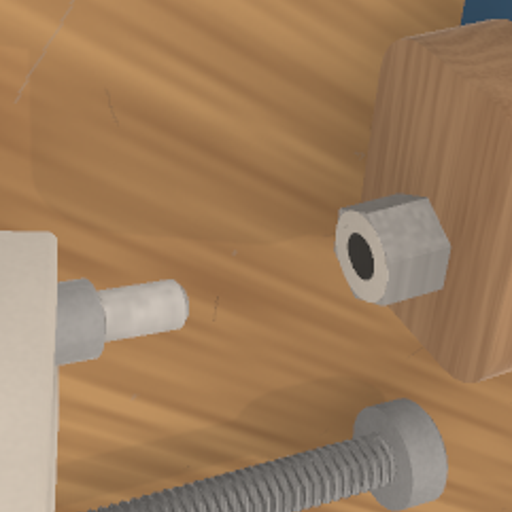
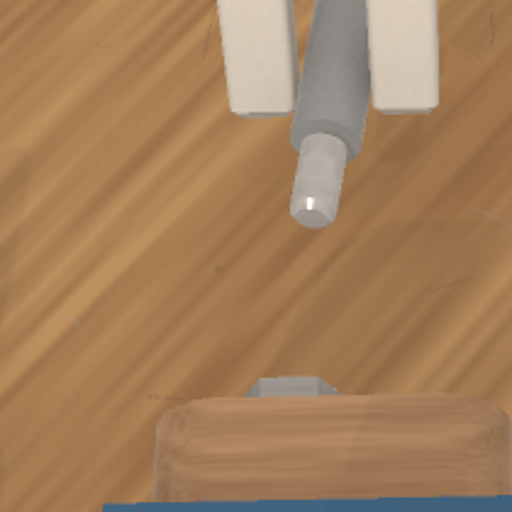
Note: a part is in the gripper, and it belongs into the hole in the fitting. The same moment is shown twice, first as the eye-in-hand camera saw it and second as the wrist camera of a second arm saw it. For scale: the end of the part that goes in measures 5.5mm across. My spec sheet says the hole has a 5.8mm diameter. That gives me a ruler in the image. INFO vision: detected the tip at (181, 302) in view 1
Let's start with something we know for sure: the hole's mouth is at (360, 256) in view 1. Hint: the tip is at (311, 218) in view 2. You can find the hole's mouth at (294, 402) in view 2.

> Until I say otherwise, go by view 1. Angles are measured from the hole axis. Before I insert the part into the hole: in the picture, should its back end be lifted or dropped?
Dropped

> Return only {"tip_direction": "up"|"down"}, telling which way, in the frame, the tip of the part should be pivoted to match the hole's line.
{"tip_direction": "up"}

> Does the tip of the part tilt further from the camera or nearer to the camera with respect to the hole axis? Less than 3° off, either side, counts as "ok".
Further

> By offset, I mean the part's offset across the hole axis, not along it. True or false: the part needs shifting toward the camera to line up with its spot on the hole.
False
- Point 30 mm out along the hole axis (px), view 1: (125, 320)
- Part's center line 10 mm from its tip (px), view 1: (97, 316)
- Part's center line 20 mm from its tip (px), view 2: (336, 82)
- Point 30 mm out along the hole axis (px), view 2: (300, 182)
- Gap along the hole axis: 23.9 mm
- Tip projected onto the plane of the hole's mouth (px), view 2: (307, 396)
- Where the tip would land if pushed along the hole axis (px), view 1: (367, 252)

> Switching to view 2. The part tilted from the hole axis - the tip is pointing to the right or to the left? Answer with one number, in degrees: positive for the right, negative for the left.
-7

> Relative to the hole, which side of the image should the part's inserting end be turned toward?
Right
